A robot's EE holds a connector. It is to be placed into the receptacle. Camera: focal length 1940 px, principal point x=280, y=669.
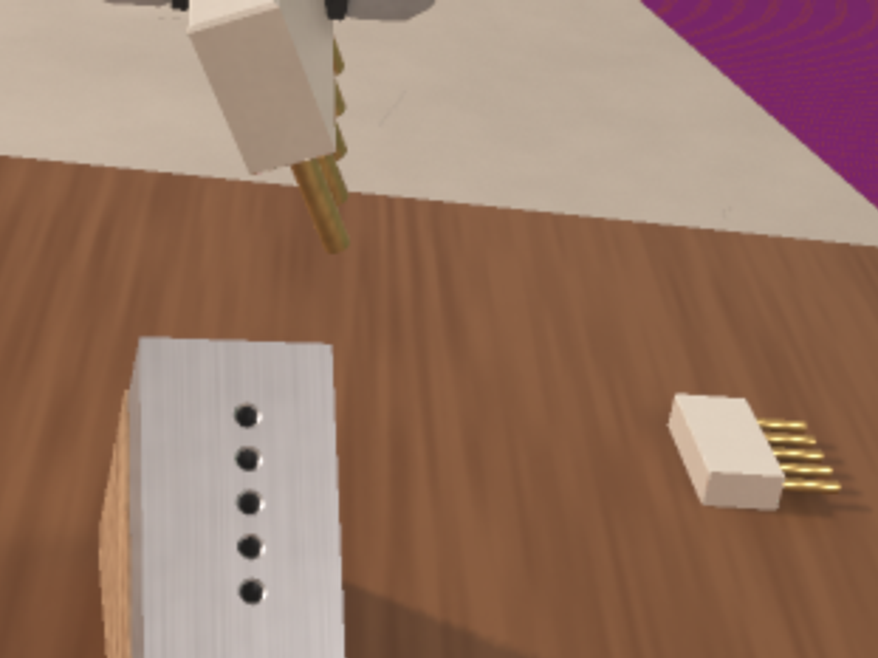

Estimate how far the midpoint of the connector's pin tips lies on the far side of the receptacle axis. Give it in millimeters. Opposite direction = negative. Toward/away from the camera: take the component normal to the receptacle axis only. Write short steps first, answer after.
Leading end at x=334, y=153, receptacle at x=249, y=502
Gap along the axis ≈ 68.4 mm
Pushed straight in, it lands at x=222, y=481
Its miss has a component of 10.8 px further from the camera
Scale that way ≈ 8.55 px/mm
Offset = 10.8 / 8.55 = 1.3 mm
Answer: 1.3

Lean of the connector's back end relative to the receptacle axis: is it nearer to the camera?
no

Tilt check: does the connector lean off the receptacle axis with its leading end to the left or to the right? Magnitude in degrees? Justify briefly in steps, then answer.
Leading end at x=334, y=153
10 mm back along its center line: x=292, y=45
If it were straight, that would be at x=360, y=78
The difference has a component of 75.5 px to the left
At about 14.17 px/mm, that's 75.5 / 14.17 = 5.3 mm
Its back end leans asin(5.3 / 10) = 32° that way, so its leading end points to the right
Answer: 32 degrees right

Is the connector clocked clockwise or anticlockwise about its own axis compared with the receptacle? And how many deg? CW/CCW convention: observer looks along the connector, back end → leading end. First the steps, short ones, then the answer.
Across its leading end, its midline runs from x=322, y=156 to x=347, y=149
Matched to the receptacle, that would run from x=322, y=156 to x=347, y=149
So it's rolled about 0°
Answer: 0 degrees
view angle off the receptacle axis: 22 degrees
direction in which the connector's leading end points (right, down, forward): [0.32, 0.56, 0.76]
